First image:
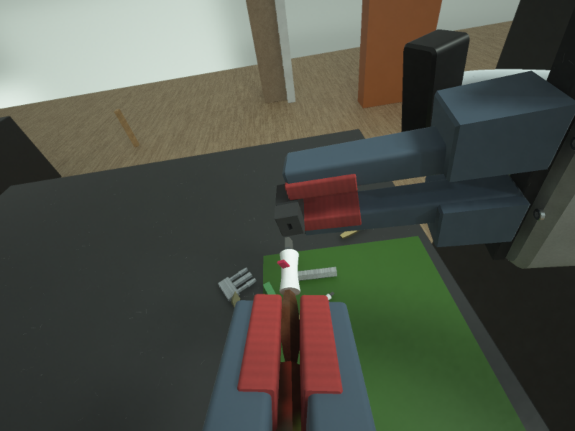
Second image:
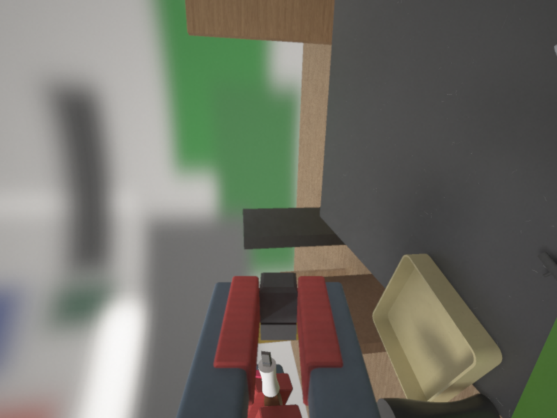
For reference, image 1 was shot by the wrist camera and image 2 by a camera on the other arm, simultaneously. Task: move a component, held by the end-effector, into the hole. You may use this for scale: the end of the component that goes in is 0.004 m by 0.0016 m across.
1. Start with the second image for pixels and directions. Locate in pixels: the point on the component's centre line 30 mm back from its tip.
(272, 399)
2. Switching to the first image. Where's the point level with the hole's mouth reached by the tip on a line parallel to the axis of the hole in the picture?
(289, 218)
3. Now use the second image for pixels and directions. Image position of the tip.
(265, 353)
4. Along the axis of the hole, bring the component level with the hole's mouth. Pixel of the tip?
(264, 331)
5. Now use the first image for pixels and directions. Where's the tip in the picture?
(289, 239)
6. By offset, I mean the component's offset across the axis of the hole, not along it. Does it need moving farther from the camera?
Yes.
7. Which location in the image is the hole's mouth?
(289, 226)
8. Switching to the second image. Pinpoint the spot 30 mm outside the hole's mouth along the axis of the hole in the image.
(278, 379)
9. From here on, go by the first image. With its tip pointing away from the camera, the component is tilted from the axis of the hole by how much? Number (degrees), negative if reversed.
-5
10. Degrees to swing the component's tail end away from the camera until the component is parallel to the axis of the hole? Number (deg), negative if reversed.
-5
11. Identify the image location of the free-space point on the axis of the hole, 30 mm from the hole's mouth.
(288, 287)
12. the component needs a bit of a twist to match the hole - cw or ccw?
cw
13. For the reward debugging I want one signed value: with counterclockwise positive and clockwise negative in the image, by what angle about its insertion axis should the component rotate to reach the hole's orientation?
-11°
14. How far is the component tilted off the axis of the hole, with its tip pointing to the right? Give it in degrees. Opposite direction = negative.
-2
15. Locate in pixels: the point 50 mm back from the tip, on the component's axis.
(291, 386)
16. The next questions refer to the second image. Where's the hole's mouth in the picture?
(278, 329)
